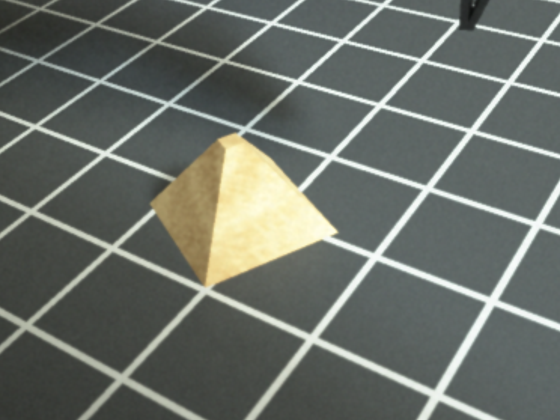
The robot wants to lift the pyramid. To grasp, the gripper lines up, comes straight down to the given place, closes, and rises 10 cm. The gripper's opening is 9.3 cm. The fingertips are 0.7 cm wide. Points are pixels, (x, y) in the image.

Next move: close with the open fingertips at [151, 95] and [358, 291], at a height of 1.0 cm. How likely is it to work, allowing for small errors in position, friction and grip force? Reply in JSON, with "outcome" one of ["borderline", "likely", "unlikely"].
{"outcome": "borderline"}
